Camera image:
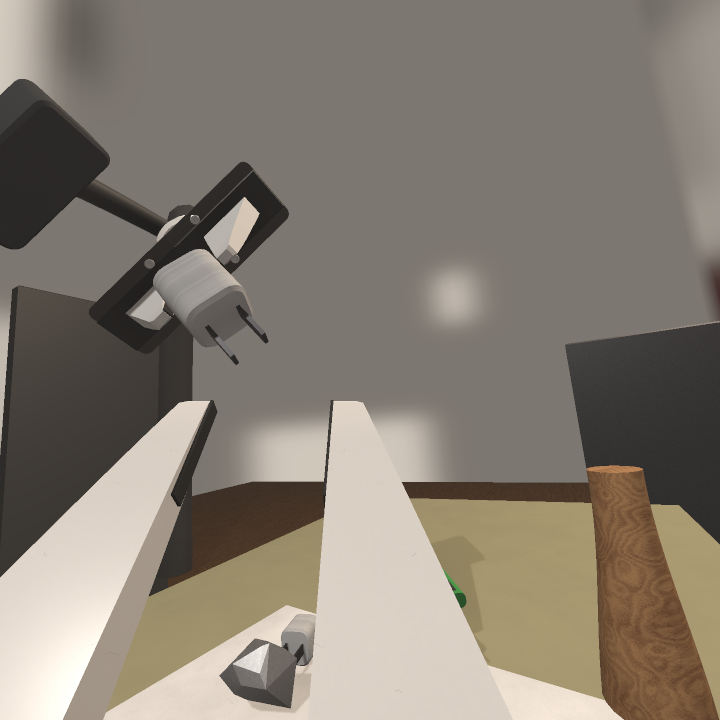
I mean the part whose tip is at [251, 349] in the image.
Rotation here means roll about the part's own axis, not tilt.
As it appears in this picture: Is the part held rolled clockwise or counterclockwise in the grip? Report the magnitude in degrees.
18° clockwise
